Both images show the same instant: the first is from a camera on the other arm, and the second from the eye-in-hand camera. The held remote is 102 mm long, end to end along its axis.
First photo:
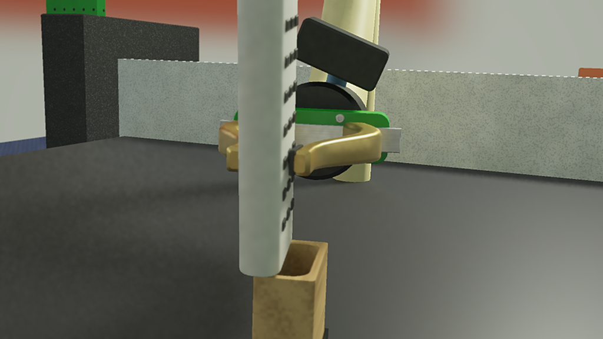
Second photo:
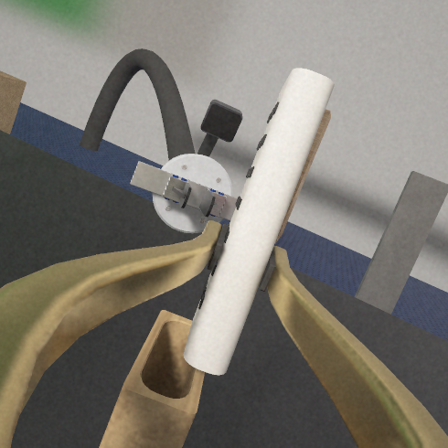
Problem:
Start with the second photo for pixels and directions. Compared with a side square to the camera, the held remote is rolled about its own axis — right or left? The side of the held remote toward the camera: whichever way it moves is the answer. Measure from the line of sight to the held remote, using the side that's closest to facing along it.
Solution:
right
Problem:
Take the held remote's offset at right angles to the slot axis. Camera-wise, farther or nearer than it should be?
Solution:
Farther
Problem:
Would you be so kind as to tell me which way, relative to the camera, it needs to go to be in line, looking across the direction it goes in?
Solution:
Toward the camera
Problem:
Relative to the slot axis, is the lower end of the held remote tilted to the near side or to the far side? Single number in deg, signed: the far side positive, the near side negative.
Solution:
-8
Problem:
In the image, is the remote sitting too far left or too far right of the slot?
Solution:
Right
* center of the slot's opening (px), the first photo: (293, 257)
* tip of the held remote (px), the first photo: (267, 251)
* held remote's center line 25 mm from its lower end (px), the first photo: (267, 193)
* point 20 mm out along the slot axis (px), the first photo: (295, 210)
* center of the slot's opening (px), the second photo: (176, 352)
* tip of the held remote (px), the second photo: (207, 343)
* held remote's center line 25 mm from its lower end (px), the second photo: (231, 280)
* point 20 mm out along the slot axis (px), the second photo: (195, 303)
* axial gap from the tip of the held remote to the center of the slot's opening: 4 mm
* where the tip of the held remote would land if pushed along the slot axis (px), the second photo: (204, 352)
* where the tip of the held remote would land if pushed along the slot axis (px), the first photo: (267, 260)
